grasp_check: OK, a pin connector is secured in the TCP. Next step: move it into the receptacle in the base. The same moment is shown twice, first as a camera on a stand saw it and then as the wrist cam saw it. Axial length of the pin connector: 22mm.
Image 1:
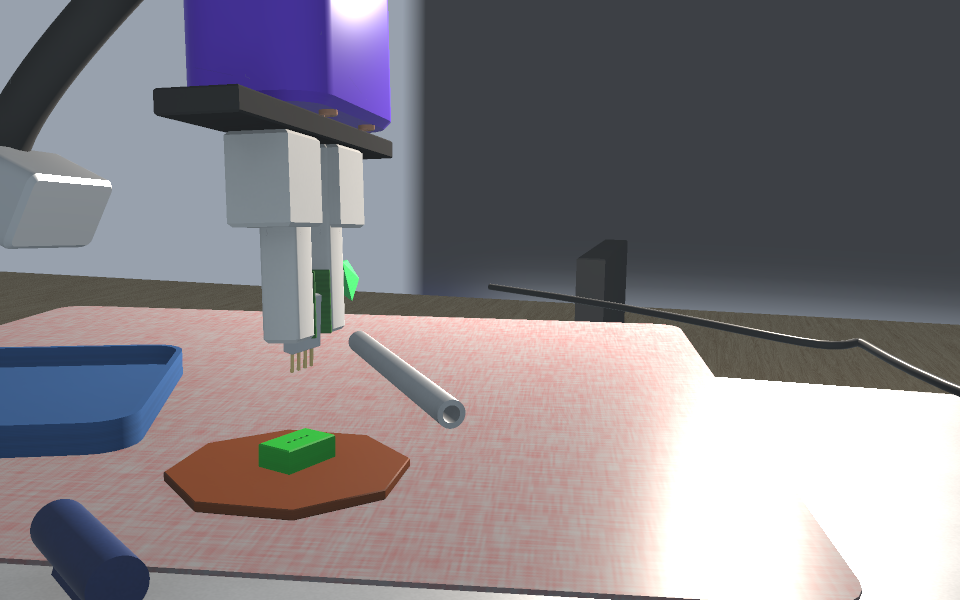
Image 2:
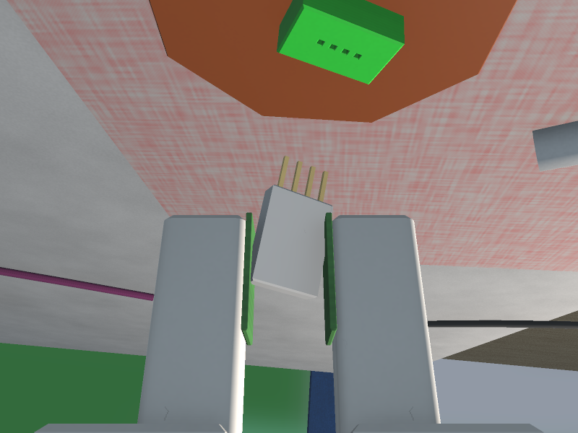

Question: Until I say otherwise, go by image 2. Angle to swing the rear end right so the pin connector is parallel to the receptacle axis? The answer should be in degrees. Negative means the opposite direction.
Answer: 7
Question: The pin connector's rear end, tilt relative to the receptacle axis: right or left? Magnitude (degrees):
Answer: left, 7 degrees
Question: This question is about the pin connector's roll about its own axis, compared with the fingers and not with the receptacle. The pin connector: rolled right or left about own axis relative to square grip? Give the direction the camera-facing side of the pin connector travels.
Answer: right
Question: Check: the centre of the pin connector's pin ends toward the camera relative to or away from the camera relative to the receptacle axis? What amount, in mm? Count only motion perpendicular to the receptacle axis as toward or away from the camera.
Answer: away, 3.3 mm
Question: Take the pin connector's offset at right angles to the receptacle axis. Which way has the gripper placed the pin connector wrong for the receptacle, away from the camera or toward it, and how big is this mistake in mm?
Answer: Away from the camera, 3.3 mm.
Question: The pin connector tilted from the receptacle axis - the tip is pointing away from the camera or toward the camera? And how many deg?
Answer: toward, 4 degrees
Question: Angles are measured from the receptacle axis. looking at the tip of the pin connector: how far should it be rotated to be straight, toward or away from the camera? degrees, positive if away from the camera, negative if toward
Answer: +4°
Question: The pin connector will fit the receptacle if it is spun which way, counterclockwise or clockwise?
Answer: counterclockwise
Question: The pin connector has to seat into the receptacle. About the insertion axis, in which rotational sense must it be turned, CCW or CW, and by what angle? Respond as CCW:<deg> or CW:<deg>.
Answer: CCW:3
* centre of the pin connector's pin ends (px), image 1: [301, 369]
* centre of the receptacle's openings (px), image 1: [297, 438]
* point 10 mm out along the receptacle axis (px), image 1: [296, 406]
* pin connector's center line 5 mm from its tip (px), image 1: [302, 353]
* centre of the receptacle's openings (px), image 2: [338, 49]
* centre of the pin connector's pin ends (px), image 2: [306, 164]
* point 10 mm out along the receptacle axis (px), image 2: [337, 93]
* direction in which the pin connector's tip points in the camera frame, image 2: [0.19, -0.92, 0.33]
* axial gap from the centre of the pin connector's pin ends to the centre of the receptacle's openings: 22.8 mm
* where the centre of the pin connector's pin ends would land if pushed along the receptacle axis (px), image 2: [313, 61]
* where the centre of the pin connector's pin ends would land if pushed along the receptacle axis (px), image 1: [302, 444]
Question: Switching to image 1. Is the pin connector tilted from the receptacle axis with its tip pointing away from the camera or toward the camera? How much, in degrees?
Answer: away, 8 degrees
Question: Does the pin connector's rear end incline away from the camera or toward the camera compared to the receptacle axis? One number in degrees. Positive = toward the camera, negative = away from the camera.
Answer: 8
